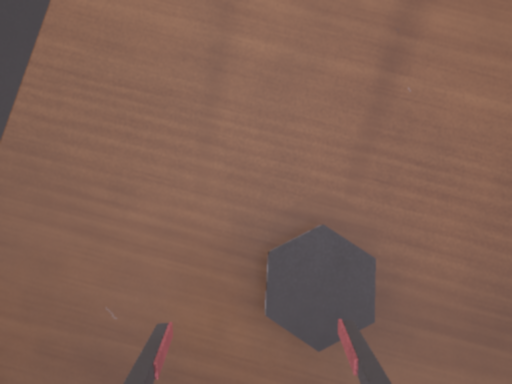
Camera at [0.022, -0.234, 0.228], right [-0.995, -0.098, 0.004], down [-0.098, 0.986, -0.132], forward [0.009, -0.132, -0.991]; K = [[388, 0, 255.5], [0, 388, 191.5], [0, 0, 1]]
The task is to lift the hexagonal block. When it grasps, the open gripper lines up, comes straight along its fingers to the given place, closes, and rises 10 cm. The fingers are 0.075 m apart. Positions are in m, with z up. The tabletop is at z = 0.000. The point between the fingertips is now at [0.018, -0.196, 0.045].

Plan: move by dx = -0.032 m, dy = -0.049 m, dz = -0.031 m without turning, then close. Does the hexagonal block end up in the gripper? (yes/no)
no

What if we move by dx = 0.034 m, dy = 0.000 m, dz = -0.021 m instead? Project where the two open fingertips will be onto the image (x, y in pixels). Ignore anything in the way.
[115, 312] and [262, 310]
